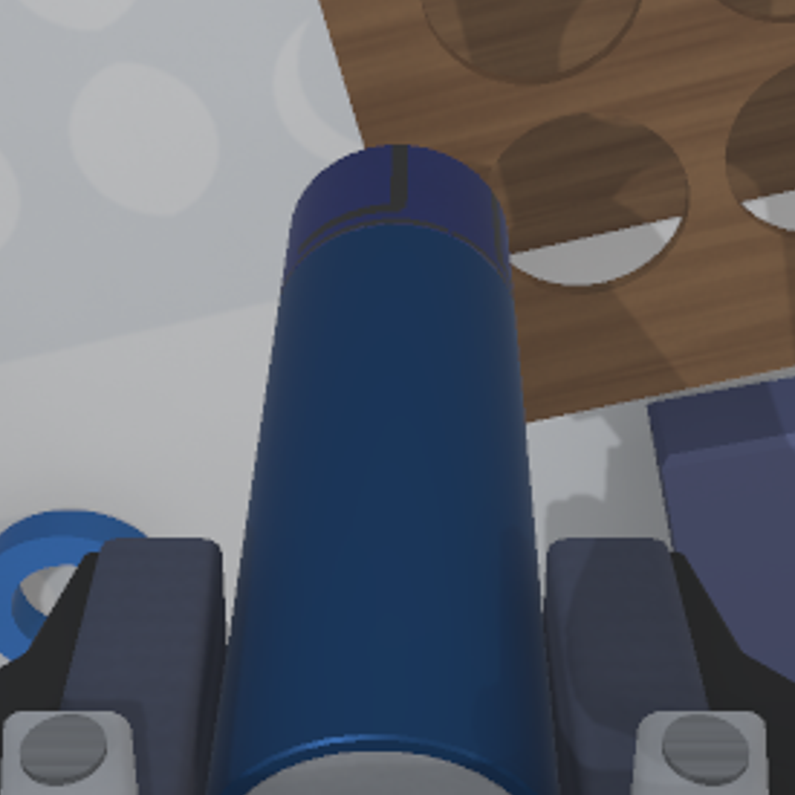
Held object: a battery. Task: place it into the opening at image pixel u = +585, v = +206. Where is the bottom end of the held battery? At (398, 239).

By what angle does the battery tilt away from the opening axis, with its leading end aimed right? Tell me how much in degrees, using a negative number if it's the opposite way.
1.3
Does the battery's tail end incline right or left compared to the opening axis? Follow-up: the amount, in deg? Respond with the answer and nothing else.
Left, 1.3 degrees
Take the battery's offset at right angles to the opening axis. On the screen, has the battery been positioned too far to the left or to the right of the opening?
It has been positioned too far to the left.
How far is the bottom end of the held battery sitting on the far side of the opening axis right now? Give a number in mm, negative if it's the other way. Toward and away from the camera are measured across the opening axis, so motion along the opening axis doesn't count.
-6
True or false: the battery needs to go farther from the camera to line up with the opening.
True
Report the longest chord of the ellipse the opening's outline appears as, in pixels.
209 px
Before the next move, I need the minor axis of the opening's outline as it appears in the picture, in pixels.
179 px
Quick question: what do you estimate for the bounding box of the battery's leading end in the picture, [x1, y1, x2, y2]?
[290, 143, 507, 329]
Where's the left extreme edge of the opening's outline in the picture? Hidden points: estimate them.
(481, 219)
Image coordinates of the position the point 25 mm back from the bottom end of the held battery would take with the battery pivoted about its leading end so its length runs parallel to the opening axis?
(400, 395)
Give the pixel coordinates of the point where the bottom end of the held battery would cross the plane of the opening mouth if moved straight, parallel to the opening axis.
(397, 180)
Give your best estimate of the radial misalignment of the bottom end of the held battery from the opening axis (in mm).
20 mm
